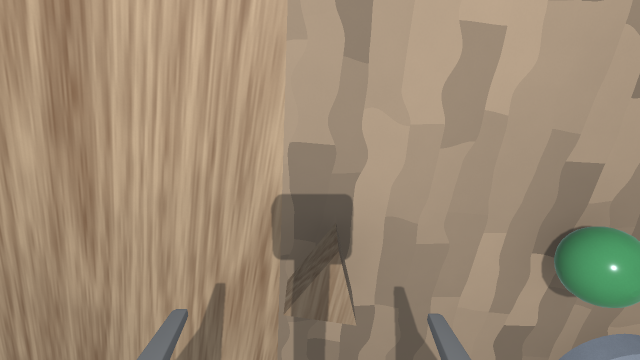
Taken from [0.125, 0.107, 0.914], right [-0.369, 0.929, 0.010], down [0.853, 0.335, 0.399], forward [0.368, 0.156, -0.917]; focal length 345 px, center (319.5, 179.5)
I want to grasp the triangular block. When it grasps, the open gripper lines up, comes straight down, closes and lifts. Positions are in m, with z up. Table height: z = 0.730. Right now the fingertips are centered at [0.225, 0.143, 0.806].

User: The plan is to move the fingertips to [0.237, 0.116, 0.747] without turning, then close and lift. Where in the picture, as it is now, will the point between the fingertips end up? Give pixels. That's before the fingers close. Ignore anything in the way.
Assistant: [258, 237]

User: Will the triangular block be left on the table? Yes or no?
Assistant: Yes
